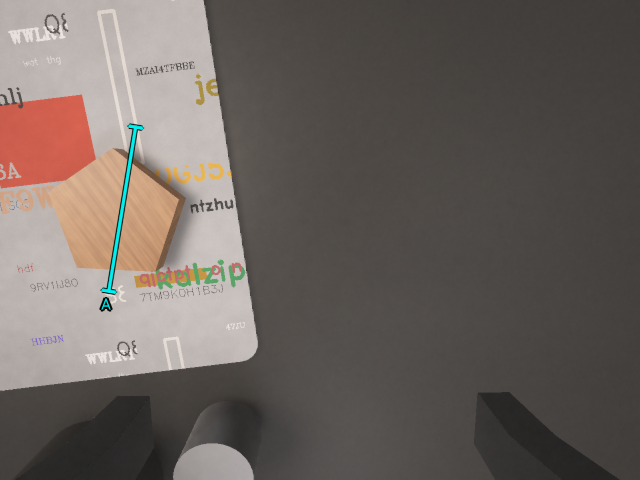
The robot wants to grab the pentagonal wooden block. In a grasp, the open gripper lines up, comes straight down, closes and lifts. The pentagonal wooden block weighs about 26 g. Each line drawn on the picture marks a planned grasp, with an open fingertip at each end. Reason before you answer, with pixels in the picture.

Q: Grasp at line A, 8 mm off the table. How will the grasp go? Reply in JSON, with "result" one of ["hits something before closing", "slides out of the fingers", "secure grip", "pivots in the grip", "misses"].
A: Open fingertips: [108, 291] and [135, 127]
Way in: clear.
The fingers overlap it by 5 mm from their tips.
Width at the pads: 69 mm
Once gripped, the pads press on it about 20° from head-on.
Weight: about 26 g
Center of mass: [119, 215], 2 mm horizontally from the middle of where it's gripped
The pads can hold that.
Answer: {"result": "secure grip"}
